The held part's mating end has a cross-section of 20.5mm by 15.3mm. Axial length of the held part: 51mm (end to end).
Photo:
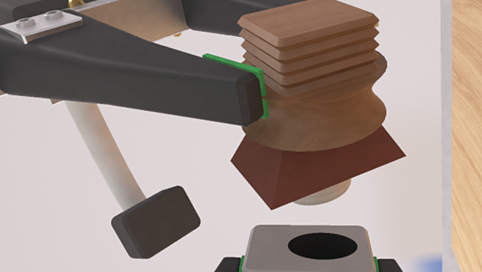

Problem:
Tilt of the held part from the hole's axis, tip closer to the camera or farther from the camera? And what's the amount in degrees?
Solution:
Farther, 12°
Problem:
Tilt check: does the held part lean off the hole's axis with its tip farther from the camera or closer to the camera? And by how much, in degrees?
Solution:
Farther, 12°
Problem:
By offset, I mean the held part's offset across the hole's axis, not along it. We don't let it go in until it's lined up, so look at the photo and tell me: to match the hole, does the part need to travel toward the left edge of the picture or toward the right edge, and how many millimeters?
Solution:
Toward the right edge, 1.4 mm
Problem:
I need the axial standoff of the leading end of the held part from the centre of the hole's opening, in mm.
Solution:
16.4 mm
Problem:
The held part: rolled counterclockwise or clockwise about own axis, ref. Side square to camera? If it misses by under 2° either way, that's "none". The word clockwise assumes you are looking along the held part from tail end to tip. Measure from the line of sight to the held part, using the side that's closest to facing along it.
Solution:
Counterclockwise
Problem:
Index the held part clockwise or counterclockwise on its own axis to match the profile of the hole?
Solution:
Clockwise
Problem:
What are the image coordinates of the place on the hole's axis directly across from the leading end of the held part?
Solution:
(323, 195)
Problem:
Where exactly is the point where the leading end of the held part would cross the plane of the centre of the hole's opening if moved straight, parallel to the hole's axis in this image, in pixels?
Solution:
(318, 237)
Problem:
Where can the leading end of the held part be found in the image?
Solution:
(318, 188)
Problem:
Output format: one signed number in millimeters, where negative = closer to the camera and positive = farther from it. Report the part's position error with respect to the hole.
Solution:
4.8
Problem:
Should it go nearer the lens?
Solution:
Yes
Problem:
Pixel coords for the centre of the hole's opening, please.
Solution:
(322, 245)
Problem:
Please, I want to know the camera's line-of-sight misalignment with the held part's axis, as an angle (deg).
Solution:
54°
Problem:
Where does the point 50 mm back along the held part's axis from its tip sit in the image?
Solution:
(305, 17)
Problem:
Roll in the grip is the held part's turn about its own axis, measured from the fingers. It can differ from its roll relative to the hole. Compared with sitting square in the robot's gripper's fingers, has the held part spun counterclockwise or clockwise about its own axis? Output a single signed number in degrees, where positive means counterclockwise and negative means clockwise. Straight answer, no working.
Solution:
-19
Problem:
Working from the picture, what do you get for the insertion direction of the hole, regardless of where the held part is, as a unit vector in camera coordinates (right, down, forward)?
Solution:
[0.00, 0.93, 0.36]
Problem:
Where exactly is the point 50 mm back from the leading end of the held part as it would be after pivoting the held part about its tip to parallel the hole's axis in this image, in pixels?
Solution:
(321, 9)
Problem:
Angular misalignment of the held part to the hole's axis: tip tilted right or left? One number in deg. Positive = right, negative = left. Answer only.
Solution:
4
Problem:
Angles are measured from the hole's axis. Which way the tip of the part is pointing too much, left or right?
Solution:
It points too much to the right.
